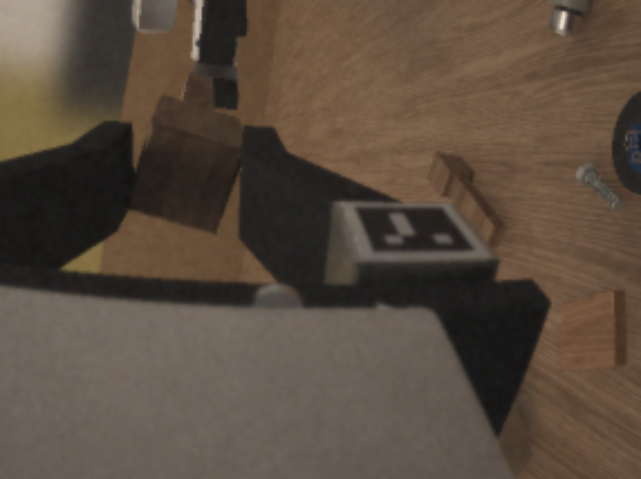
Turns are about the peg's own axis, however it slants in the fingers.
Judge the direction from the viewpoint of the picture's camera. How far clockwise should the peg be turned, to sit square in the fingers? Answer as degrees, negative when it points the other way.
-17

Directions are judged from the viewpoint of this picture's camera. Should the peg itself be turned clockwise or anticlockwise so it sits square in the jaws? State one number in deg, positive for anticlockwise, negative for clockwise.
17

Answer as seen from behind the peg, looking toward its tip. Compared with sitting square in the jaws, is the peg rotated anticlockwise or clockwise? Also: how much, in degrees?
clockwise, 17°

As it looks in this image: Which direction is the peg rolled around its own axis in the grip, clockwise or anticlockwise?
clockwise

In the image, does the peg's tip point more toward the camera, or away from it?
away
